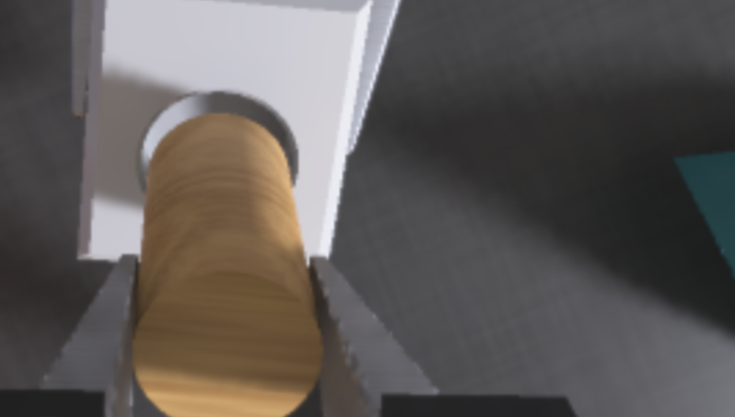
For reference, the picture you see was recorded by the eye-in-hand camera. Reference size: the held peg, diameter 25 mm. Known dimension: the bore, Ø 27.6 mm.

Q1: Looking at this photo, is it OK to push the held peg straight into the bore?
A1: Yes. It's lined up and straight, so guide it straight in.
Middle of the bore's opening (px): (217, 164)
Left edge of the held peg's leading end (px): (147, 182)
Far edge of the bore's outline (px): (220, 231)
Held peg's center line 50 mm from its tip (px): (226, 334)
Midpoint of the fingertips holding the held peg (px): (223, 273)
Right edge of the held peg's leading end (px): (288, 175)
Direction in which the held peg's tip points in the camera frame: [0.03, -0.40, 0.91]
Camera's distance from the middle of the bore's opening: 19.9 cm
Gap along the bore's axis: 6.1 mm
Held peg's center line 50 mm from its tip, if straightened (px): (226, 334)
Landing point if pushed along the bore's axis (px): (217, 164)
